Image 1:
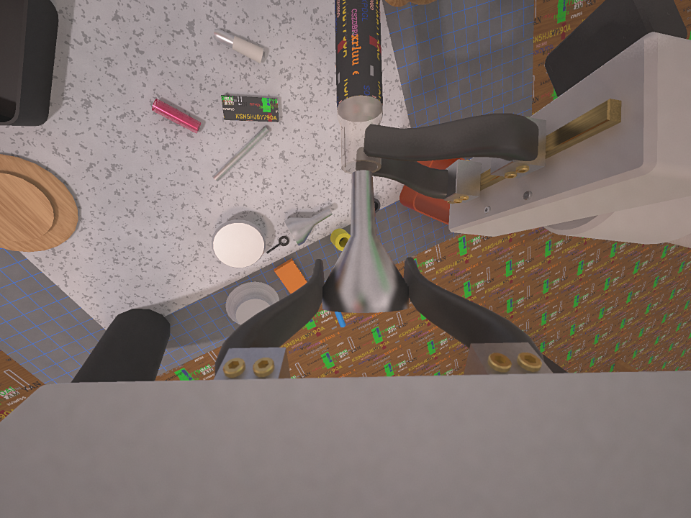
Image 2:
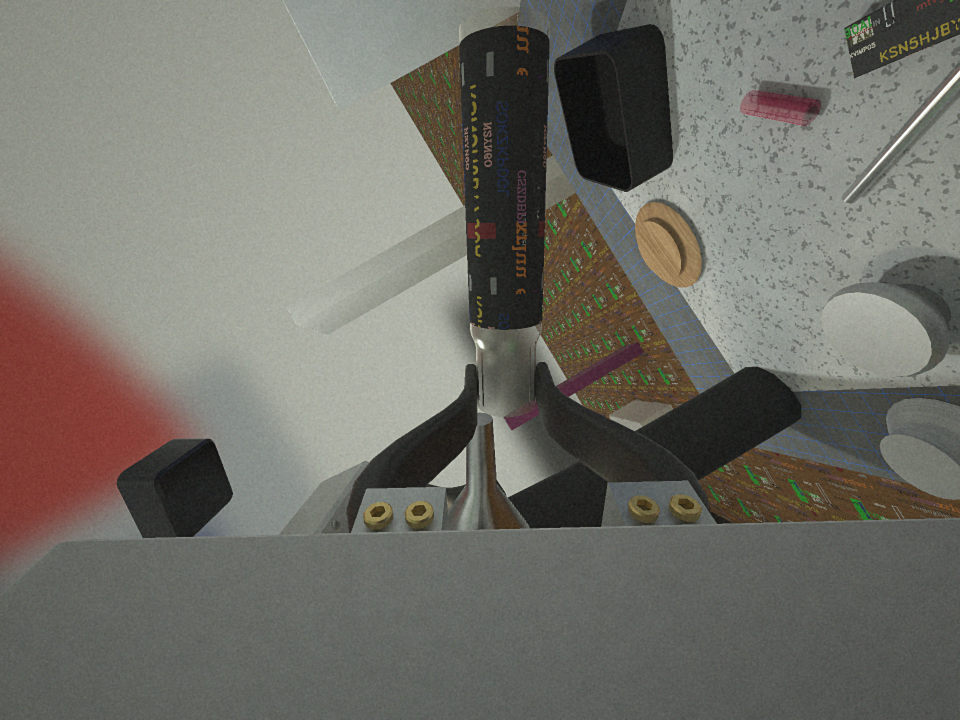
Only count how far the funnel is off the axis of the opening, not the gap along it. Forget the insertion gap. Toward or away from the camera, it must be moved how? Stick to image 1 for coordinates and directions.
Away from the camera

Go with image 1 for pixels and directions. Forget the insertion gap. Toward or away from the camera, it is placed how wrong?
Too much toward the camera

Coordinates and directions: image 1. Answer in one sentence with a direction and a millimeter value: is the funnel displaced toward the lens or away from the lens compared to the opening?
It is displaced 10.8 mm toward the lens.
